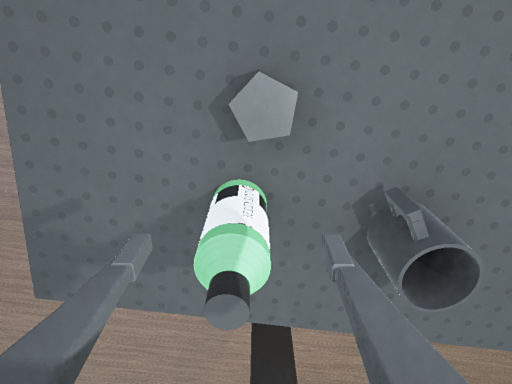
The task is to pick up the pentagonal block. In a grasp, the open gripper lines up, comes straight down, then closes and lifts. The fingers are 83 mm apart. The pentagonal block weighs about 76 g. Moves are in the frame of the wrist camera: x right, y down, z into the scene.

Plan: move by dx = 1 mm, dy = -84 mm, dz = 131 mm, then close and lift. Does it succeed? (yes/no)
yes

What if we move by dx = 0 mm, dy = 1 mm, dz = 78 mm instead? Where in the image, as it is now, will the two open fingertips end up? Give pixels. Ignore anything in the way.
(186, 227) and (299, 227)

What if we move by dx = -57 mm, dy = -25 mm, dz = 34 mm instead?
(76, 191) and (214, 191)

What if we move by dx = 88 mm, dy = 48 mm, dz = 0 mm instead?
(331, 339) and (500, 340)

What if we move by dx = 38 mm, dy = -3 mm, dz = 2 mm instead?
(228, 235) and (395, 235)
